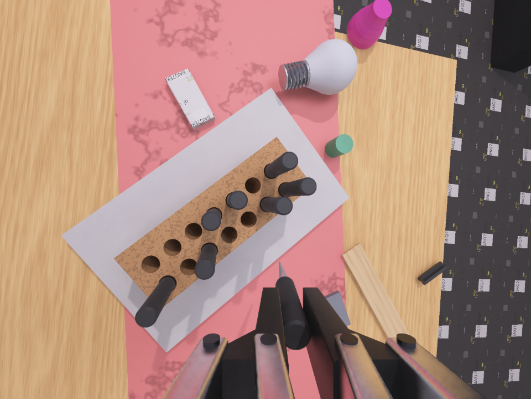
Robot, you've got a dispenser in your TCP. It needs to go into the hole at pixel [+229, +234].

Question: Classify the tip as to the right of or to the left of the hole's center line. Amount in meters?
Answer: Right, 0.040 m

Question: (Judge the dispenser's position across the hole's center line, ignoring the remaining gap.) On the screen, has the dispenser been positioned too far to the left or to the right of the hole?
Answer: It has been positioned too far to the right.

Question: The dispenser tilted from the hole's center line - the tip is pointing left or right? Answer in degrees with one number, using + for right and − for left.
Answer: 11

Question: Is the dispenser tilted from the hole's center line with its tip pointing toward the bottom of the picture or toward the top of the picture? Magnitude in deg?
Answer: 0 degrees

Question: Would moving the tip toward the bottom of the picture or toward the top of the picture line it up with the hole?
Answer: Up

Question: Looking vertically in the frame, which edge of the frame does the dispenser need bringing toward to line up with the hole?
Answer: The top edge

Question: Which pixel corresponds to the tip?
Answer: (279, 262)

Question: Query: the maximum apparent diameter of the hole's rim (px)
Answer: 17 px

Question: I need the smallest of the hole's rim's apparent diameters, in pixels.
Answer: 16 px

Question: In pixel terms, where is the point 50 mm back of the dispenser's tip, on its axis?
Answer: (284, 284)

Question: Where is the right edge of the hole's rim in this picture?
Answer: (237, 234)

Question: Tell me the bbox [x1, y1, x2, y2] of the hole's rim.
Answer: [221, 226, 237, 243]

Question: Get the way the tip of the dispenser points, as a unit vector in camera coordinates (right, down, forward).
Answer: [0.00, 0.00, 1.00]

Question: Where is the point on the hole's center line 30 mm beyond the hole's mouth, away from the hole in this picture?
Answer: (230, 241)

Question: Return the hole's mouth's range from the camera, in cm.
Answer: 18.9 cm

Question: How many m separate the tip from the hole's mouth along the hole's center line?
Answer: Hard to tell from nearly end-on: roughly 0.000 to 0.007 m. A look from the side would help.

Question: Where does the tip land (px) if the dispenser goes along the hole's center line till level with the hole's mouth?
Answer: (278, 261)

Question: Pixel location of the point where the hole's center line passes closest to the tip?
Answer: (229, 235)

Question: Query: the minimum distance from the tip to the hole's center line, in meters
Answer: 0.046 m
